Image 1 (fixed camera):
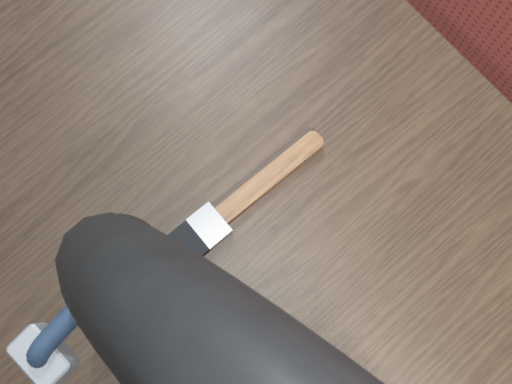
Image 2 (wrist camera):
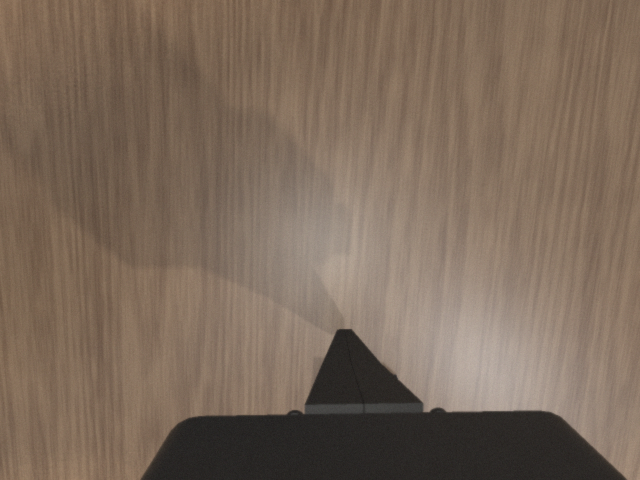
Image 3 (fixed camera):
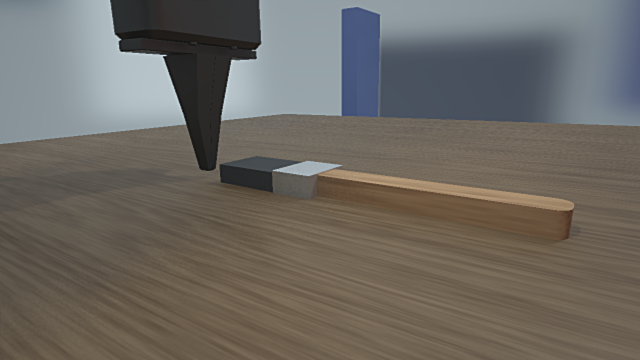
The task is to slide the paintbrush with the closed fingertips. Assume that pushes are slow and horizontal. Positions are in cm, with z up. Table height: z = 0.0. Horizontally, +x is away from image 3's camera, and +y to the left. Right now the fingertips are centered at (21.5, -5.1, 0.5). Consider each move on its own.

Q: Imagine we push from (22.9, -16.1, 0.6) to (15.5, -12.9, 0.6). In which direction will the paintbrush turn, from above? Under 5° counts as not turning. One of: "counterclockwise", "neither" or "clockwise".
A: counterclockwise

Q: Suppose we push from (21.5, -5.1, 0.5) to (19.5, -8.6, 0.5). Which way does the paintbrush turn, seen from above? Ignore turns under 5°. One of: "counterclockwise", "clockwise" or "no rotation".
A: no rotation

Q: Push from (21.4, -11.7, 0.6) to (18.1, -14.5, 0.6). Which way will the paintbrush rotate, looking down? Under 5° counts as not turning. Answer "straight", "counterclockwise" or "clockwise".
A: straight

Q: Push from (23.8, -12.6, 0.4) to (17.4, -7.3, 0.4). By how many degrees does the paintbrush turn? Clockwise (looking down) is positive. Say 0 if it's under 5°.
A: -28

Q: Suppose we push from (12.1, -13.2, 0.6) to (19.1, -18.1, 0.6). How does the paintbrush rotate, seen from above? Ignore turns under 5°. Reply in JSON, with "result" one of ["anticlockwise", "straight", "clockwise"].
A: {"result": "anticlockwise"}

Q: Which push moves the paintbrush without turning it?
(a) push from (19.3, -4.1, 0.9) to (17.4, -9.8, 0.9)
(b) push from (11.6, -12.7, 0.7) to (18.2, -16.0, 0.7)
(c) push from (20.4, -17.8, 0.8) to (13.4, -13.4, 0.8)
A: (a)
